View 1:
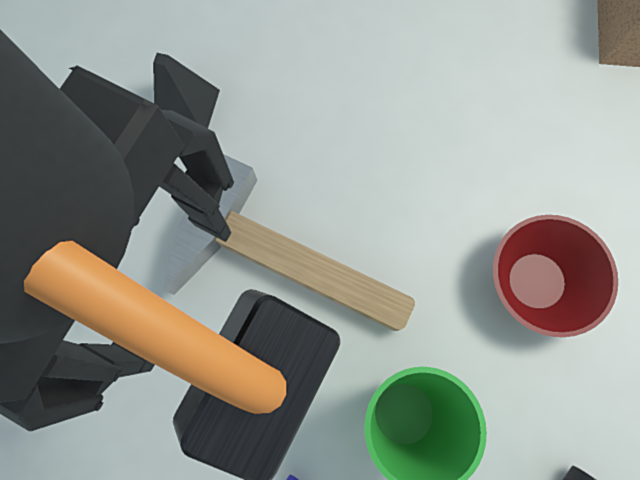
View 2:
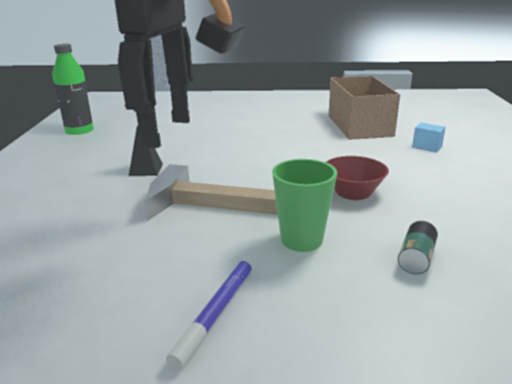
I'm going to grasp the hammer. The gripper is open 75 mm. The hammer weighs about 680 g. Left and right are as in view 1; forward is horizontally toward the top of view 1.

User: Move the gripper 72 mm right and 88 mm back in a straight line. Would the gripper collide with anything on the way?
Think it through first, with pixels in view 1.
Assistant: Path of the gripper's tip: [176, 291] to [302, 457]
Height above the table: 121 mm to 121 mm
Nothing is in the way.
Answer: No.
